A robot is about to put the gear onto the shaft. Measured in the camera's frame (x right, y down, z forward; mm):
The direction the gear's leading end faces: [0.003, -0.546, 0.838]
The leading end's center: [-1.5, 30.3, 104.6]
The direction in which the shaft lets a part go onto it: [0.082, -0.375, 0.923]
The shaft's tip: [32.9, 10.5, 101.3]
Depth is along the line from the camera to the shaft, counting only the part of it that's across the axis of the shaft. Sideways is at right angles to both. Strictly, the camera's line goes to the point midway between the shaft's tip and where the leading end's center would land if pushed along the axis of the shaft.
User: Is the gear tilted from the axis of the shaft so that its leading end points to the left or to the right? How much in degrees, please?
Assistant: Left, 3°
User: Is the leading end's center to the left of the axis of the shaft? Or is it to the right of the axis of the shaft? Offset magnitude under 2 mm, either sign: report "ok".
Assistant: Left
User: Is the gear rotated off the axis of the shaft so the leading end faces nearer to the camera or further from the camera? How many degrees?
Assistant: Nearer, 12°
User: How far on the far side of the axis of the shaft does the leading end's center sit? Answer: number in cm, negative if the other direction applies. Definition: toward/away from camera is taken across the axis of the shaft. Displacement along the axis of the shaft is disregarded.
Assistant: 1.45
